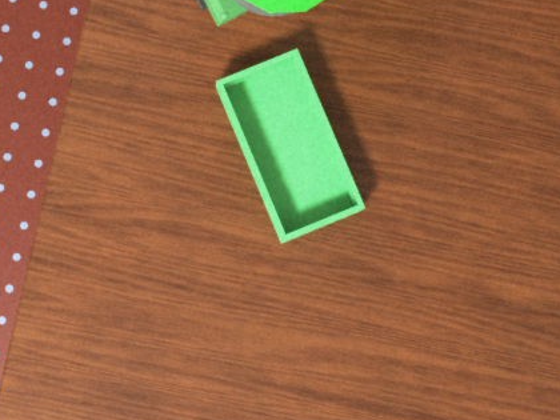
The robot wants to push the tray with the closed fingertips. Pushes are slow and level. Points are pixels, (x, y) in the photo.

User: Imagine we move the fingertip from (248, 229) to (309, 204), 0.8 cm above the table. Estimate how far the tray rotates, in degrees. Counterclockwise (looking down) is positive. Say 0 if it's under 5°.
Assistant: 22
